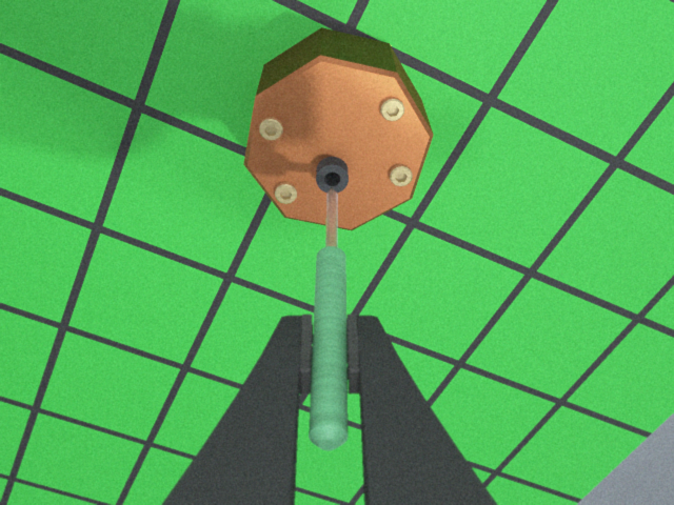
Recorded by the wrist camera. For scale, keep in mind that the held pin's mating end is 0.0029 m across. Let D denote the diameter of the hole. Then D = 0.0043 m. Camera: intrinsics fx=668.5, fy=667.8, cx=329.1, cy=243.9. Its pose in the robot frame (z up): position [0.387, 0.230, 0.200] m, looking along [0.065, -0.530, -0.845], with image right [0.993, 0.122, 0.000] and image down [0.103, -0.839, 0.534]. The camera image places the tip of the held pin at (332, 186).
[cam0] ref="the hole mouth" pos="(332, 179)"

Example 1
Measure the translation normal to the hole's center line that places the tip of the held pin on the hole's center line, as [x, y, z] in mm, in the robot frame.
[-0.1, 0.6, 0.0]
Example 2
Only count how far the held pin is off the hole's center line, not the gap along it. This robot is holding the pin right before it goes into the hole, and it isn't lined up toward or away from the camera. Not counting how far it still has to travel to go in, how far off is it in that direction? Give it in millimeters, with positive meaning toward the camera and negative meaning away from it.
-0.6 mm
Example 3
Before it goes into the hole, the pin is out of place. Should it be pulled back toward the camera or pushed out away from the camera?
Pulled back
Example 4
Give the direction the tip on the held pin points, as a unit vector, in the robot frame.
[0.00, 0.11, -0.99]
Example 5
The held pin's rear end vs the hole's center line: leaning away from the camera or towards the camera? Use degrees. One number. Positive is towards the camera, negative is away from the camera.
-6
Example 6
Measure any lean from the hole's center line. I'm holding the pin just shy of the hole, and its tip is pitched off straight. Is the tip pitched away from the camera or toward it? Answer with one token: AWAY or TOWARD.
TOWARD
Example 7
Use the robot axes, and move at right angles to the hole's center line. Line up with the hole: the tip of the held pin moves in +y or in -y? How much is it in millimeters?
+y, 0.6 mm
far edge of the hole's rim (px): (332, 186)
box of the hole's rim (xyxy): [324, 172, 340, 186]
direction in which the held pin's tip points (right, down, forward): [0.01, -0.62, 0.78]
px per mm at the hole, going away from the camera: 3.2
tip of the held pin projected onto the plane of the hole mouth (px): (332, 181)
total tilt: 6 deg
